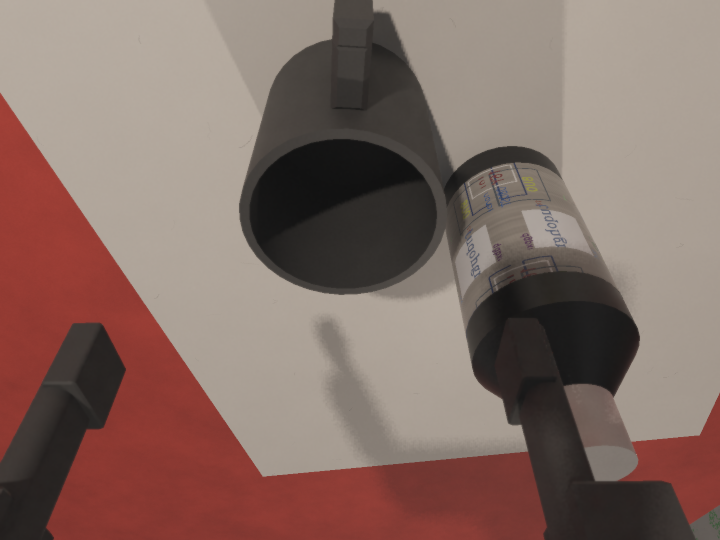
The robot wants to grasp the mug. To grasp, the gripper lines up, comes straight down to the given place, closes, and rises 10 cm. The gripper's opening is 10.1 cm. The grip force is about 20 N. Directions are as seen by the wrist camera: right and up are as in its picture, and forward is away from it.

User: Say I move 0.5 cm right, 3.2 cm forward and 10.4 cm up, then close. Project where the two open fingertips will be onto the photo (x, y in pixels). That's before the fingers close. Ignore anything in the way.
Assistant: (178, 11) and (489, 6)

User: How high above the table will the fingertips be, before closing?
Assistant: 4.1 cm

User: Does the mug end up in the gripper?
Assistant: Yes.

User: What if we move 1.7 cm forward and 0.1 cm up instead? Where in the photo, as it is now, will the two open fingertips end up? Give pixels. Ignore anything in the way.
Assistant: (141, 334) and (485, 330)

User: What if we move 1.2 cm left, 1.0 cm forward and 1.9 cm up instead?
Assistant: (88, 274) and (446, 270)

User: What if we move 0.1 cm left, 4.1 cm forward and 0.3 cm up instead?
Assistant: (169, 319) and (466, 316)

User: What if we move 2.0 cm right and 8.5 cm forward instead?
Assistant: (256, 317) and (494, 315)
